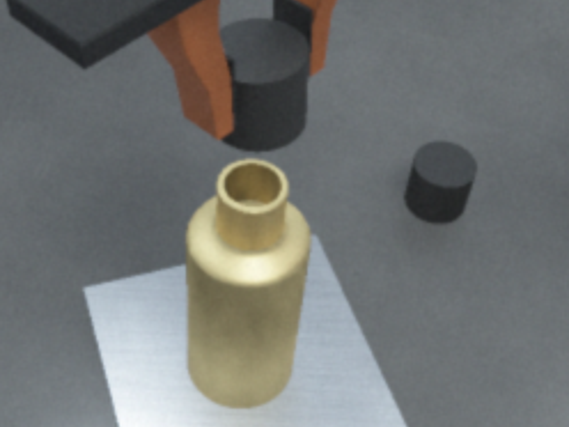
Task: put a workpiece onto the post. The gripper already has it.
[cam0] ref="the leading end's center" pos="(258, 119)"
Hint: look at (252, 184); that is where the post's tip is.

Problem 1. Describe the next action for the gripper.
Tilt the workpiece's top 4° to the right, pivoting on its leading end. Shift the workpiece 1 mm further from the camera. Then push it straight on.
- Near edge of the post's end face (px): (250, 211)
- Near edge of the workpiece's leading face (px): (255, 152)
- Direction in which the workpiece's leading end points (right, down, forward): [0.04, 0.68, 0.73]
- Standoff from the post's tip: 26 mm
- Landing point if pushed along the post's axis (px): (253, 187)
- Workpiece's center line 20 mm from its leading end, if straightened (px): (262, 59)
